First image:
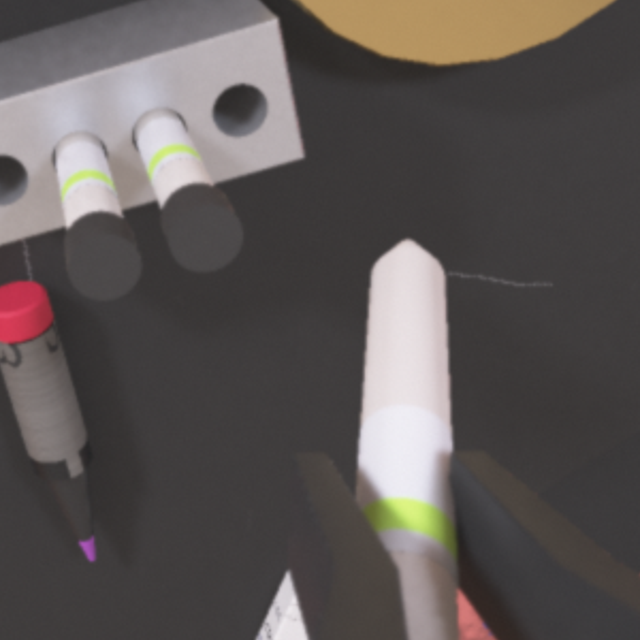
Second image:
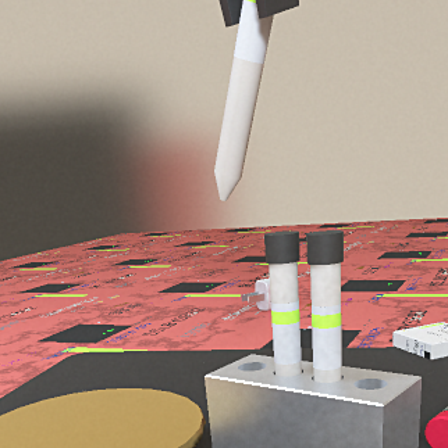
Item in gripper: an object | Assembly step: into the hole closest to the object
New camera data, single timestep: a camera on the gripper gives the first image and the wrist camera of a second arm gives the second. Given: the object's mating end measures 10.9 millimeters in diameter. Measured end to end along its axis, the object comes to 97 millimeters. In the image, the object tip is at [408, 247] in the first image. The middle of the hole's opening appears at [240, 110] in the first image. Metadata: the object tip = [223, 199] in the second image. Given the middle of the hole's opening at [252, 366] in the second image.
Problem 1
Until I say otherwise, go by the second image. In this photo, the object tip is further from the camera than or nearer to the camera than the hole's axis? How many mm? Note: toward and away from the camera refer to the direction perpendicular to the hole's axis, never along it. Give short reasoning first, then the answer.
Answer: The second image: tip at [223, 199], hole at [252, 366]
The first image: tip at [408, 247], hole at [240, 110]
Let g be the gap along the axis, d the offset away from the second image's camera, and s the offset to the right in the second image
s ≈ -6.4 mm
In the second image it looks 66.9 mm out along the axis: 0.96 g + 0.3 d = 66.9
In the first image it looks 34.2 mm out along the axis: 0.39 g + 0.88 d + 0.28 s = 34.2
Solving: g = 66.1 mm, d = 11.6 mm
So: 11.6 mm further
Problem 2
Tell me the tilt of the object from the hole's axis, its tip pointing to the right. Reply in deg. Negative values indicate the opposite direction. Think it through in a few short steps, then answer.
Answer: Tip at [223, 199]
50 mm back along its center line: [250, 53]
If it were straight, that would be at [210, 51]
The difference has a component of 39.0 px to the right
At about 2.81 px/mm, that's 39.0 / 2.81 = 13.9 mm
Its tail end leans asin(13.9 / 50) = 16° that way, so its tip points to the left
So: -16
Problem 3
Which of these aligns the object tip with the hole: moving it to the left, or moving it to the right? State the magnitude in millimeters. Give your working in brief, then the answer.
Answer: Tip at [223, 199], hole at [252, 366]
Gap along the axis ≈ 66.4 mm
Pushed straight in, it lands at [237, 359]
Its miss has a component of 14.6 px to the left
Scale that way ≈ 2.29 px/mm
Offset = 14.6 / 2.29 = 6.4 mm
So: 6.4 mm right
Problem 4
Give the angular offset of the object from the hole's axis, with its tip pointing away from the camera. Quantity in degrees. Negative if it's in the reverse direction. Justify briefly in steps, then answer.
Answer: If it were straight, the object would be seen about 88° from end-on
It's seen about 75° from end-on
Its tail end leans 88 - 75 = 13° nearer to the camera, so its tip points further from the camera
So: 13
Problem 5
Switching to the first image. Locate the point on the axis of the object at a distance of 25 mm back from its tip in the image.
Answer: [406, 334]
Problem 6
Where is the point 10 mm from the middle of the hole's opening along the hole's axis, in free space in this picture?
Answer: [250, 125]
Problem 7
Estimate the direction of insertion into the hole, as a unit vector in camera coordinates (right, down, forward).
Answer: [-0.07, -0.43, 0.90]
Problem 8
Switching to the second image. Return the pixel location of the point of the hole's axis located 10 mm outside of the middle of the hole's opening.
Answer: [250, 343]
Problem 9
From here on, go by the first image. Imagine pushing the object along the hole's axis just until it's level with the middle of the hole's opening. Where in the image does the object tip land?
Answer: [298, 116]
